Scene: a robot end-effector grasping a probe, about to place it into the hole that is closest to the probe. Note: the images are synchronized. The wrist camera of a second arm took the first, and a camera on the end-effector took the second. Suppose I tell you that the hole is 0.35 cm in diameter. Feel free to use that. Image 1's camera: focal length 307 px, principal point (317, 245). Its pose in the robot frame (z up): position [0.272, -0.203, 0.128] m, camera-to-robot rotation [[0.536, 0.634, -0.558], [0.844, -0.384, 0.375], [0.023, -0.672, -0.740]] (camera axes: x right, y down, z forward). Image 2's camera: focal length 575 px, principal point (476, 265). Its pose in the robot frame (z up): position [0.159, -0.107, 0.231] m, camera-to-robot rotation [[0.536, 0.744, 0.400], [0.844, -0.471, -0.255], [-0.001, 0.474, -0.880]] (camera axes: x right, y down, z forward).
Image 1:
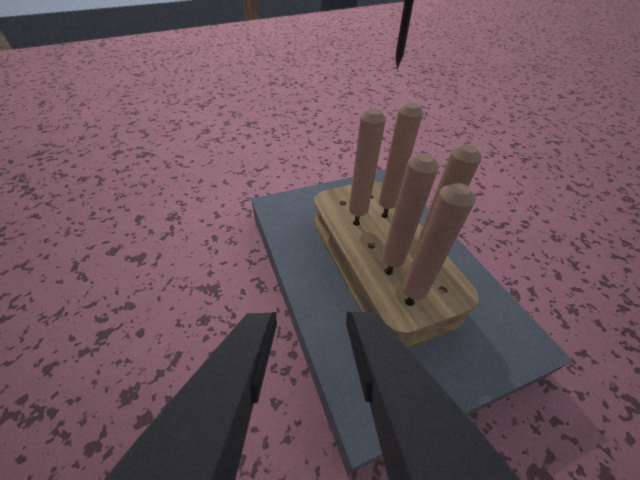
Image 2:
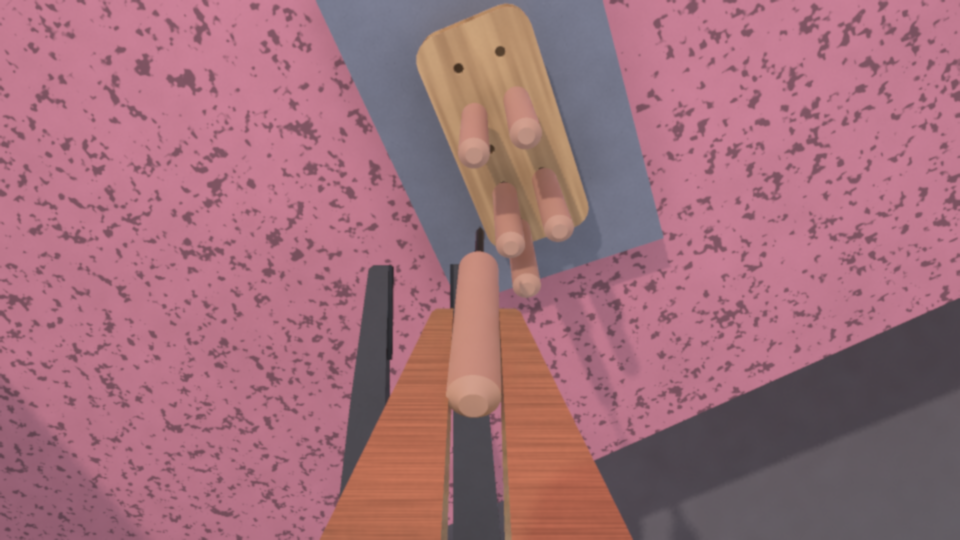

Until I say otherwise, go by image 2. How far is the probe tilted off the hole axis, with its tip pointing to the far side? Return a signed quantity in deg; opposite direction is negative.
0

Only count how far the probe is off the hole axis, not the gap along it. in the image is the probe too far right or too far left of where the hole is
too far left

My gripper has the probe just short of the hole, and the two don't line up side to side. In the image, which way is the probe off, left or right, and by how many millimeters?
Left, 3.6 mm

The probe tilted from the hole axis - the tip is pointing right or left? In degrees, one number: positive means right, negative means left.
1
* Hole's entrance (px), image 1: (371, 245)
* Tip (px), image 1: (397, 68)
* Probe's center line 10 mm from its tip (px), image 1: (405, 21)
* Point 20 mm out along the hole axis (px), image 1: (379, 209)
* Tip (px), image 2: (480, 227)
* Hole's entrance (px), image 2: (489, 149)
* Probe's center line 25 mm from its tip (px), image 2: (478, 276)
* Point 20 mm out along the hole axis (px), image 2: (490, 167)
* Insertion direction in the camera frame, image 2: [0.00, -0.47, 0.88]
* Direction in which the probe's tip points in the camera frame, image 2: [0.02, -0.48, 0.88]
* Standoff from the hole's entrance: 67.8 mm
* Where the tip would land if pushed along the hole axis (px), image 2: (479, 147)
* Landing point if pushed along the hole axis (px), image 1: (362, 244)
